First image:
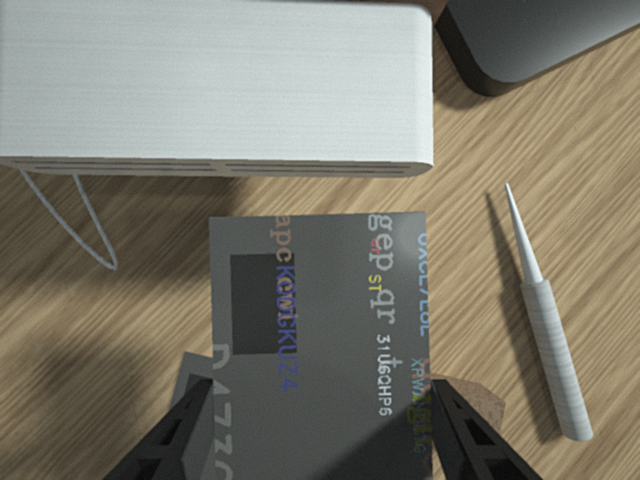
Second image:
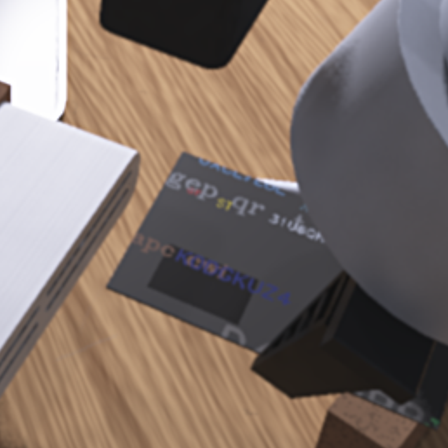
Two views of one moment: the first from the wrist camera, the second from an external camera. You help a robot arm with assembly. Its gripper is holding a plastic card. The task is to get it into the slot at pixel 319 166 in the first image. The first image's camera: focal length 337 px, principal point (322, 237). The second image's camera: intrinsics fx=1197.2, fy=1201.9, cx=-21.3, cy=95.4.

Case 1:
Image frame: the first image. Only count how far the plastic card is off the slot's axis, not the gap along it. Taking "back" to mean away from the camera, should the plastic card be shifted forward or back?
back
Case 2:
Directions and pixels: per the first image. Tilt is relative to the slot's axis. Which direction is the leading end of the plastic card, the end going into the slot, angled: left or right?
left
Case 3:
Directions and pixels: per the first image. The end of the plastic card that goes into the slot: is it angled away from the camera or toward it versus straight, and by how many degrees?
Toward the camera, 2°
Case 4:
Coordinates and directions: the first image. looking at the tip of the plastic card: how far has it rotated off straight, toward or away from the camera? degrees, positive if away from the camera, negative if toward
-2°
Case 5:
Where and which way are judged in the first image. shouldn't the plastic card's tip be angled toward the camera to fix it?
no
